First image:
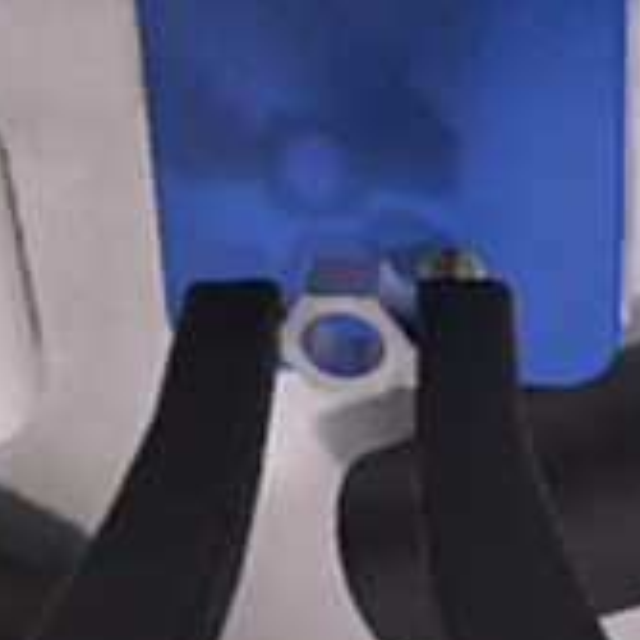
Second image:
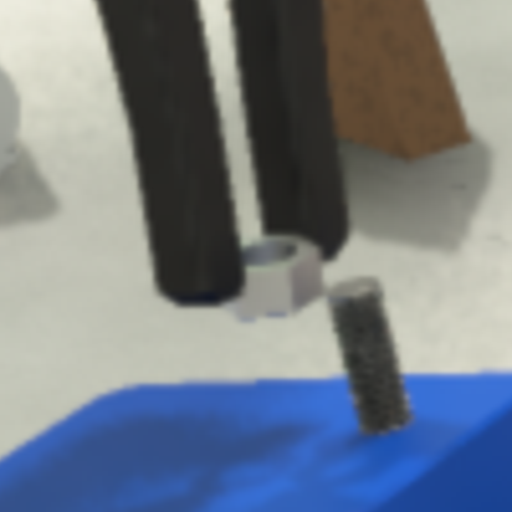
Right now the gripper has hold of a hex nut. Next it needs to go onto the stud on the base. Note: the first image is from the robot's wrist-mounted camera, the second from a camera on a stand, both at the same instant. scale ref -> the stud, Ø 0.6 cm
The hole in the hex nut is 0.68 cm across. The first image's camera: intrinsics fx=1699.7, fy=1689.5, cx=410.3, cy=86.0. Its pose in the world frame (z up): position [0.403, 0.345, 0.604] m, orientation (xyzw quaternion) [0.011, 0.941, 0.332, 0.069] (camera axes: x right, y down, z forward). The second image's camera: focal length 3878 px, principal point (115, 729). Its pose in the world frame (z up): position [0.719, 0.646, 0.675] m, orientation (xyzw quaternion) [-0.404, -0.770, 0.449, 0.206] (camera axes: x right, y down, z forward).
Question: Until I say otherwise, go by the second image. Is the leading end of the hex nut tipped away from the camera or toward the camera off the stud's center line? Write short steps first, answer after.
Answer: If it were straight, the hex nut would be seen about 75° from end-on
It's seen about 69° from end-on
Its back end leans 75 - 69 = 6° toward the camera, so its leading end points away from the camera
So: Away
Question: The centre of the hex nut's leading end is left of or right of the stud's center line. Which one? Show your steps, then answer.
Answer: Leading end at (270, 301), stud at (351, 286)
Gap along the axis ≈ 0.9 mm
Pushed straight on, it lands at (272, 309)
Its miss has a component of 81.8 px left
Scale that way ≈ 9.96 px/mm
Offset = 81.8 / 9.96 = 8.2 mm
So: Left
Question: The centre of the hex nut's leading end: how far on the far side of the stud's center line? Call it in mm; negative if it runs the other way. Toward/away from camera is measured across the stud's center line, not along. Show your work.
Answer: The second image: leading end at (270, 301), stud at (351, 286)
The first image: leading end at (353, 303), stud at (428, 364)
Let g be the gap along the axis, d the offset away from the second image's camera, and s the offset to the right in the second image
s ≈ -8.2 mm
In the second image it looks 0.6 mm out along the axis: 0.96 g + 0.26 d = 0.6
In the first image it looks -3.3 mm out along the axis: 0.55 g - 0.65 d + 0.52 s = -3.3
Solving: g = 0.8 mm, d = -0.8 mm
So: -0.8
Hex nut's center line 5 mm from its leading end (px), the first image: (343, 345)
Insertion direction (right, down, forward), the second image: [0.26, 0.90, 0.35]
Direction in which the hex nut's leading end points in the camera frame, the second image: [0.14, 0.88, 0.45]
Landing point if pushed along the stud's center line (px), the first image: (355, 298)
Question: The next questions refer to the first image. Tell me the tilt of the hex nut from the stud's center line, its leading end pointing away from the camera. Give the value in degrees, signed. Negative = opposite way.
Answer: -9
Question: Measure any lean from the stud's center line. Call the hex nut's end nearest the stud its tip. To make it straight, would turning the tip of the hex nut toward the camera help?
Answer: No
